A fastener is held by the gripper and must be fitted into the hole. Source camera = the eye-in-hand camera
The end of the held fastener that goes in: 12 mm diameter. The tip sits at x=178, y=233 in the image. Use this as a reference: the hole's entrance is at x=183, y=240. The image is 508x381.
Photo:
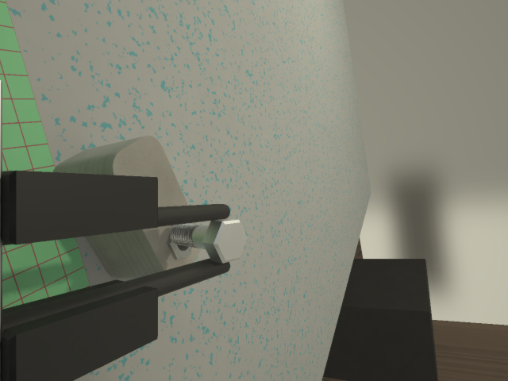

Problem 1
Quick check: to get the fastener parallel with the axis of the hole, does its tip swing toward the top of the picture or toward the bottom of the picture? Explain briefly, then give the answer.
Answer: Tip at x=178, y=233
30 mm back along its center line: x=216, y=238
If it were straight, that would be at x=226, y=231
The difference has a component of 7.0 px toward the bottom of the picture
At about 2.07 px/mm, that's 7.0 / 2.07 = 3.4 mm
Its rear end leans asin(3.4 / 30) = 7° that way, so its tip points toward the top of the picture
Answer: down
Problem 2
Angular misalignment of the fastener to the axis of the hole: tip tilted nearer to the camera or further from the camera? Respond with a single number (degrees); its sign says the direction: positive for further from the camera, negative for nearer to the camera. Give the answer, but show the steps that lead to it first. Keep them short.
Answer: If it were straight, the fastener would be seen about 51° from end-on
It's seen about 37° from end-on
Its rear end leans 51 - 37 = 14° nearer to the camera, so its tip points further from the camera
Answer: 14
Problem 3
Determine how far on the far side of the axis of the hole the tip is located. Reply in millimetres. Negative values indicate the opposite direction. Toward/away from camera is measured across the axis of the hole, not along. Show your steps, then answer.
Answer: Tip at x=178, y=233, hole at x=183, y=240
Gap along the axis ≈ 3.4 mm
Pushed straight in, it lands at x=173, y=233
Its miss has a component of 9.8 px nearer to the camera
Scale that way ≈ 1.17 px/mm
Offset = 9.8 / 1.17 = 8.4 mm
Answer: -8.4
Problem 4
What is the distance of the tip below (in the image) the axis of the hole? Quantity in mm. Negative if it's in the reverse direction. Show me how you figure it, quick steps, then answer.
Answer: Tip at x=178, y=233, hole at x=183, y=240
Gap along the axis ≈ 3.4 mm
Pushed straight in, it lands at x=173, y=233
Its miss has a component of 6.7 px toward the top of the picture
Scale that way ≈ 1.82 px/mm
Offset = 6.7 / 1.82 = 3.7 mm
Answer: -3.7
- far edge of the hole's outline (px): x=190, y=239
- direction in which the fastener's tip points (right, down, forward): [-0.74, 0.00, 0.67]
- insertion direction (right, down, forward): [-0.89, 0.09, 0.45]
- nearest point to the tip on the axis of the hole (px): x=188, y=239
